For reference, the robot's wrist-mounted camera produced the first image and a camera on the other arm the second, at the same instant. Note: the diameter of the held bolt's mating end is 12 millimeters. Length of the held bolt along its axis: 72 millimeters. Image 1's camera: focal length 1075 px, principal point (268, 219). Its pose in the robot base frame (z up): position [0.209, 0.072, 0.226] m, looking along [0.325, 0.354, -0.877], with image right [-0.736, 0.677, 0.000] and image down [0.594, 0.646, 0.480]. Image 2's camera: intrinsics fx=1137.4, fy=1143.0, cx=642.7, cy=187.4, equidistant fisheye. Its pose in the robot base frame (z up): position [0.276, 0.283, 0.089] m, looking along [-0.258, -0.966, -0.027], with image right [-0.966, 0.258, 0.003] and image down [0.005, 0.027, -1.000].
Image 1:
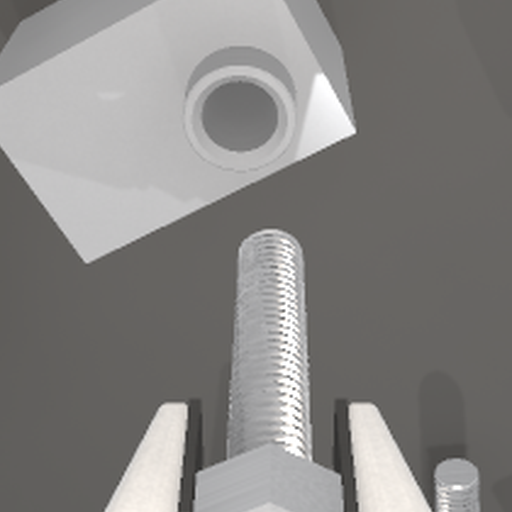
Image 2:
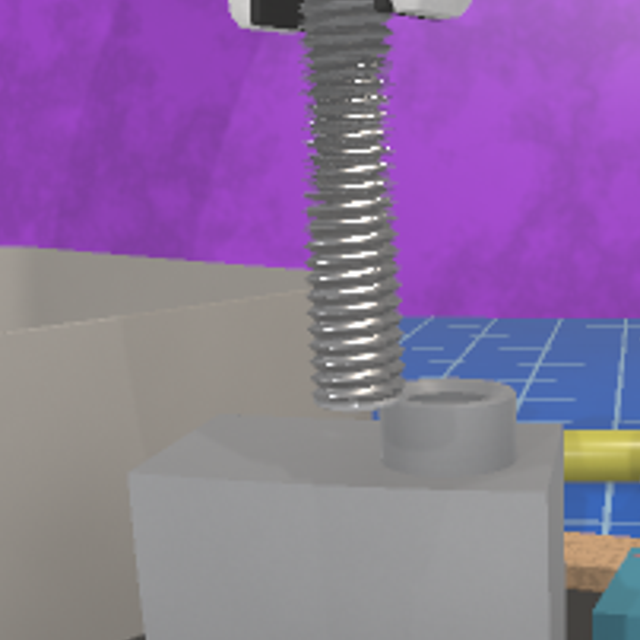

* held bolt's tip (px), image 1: (270, 255)
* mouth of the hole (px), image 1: (239, 120)
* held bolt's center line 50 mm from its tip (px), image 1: (269, 448)
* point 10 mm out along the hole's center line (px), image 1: (238, 145)
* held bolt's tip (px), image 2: (359, 400)
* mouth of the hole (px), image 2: (447, 390)
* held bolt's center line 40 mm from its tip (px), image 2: (346, 70)
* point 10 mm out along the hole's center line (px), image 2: (446, 321)
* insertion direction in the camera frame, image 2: [0.00, 1.00, 0.03]
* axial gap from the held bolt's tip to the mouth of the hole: 4 mm
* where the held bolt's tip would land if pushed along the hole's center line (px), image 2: (361, 429)
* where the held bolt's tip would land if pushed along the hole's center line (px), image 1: (270, 245)
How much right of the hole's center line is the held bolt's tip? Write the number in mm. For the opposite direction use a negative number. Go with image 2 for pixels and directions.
-12
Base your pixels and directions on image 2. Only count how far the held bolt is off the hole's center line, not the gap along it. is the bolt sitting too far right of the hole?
no
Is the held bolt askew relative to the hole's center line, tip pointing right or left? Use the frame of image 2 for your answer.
right
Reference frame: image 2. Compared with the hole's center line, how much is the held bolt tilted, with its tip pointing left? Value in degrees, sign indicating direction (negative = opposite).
-2
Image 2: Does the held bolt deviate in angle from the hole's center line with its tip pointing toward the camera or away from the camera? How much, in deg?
away, 1°
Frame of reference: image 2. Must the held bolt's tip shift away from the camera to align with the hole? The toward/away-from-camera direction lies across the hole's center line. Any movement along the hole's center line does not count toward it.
yes
